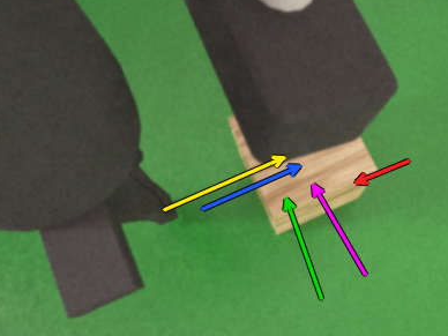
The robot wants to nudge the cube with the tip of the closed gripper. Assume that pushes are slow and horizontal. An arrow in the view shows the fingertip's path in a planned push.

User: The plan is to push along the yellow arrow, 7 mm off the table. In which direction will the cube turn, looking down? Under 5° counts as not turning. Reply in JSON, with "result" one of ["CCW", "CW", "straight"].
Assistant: {"result": "CW"}
